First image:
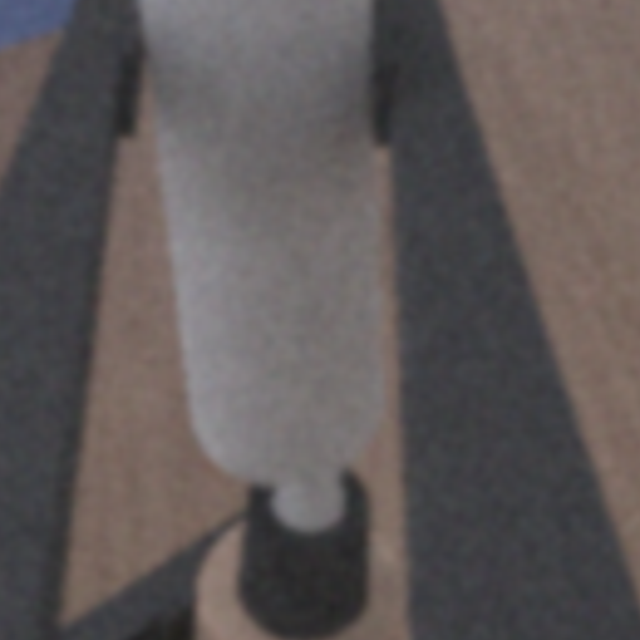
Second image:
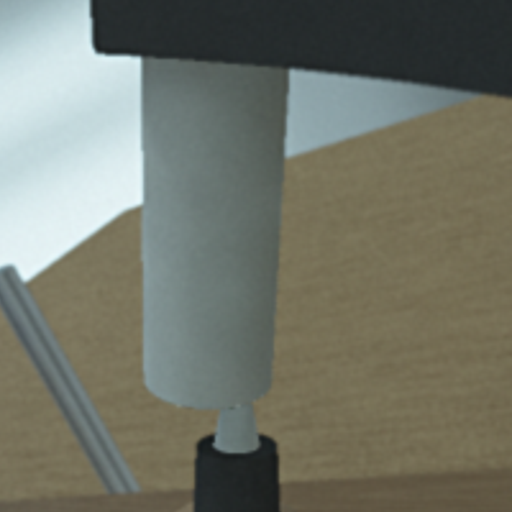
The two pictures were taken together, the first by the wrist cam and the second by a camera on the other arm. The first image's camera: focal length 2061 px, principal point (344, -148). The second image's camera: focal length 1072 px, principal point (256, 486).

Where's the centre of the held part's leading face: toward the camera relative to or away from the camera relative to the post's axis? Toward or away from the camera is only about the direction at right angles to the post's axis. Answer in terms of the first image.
away
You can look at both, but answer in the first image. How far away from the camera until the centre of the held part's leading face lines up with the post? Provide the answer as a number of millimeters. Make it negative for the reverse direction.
-2.8
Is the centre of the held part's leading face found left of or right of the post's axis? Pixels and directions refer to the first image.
left
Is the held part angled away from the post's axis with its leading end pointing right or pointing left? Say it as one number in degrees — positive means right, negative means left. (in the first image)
5
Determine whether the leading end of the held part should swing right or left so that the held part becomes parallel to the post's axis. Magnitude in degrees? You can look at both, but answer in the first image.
left, 5 deg
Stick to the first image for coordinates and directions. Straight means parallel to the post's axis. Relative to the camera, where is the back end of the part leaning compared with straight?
Toward the camera
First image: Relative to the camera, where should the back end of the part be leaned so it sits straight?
Away from the camera
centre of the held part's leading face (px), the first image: (287, 405)
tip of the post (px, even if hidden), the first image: (312, 444)
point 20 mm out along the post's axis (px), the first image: (324, 260)
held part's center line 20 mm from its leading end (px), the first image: (275, 245)
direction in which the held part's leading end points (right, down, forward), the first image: [0.03, 0.78, 0.63]
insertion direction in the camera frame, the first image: [-0.05, 0.85, 0.52]
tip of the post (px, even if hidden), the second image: (236, 392)
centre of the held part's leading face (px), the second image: (208, 381)
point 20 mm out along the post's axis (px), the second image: (236, 230)
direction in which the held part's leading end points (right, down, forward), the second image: [-0.04, 0.85, 0.52]
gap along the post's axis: 1.3 mm
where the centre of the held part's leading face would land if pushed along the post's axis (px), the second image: (208, 391)
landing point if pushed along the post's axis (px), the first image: (286, 416)
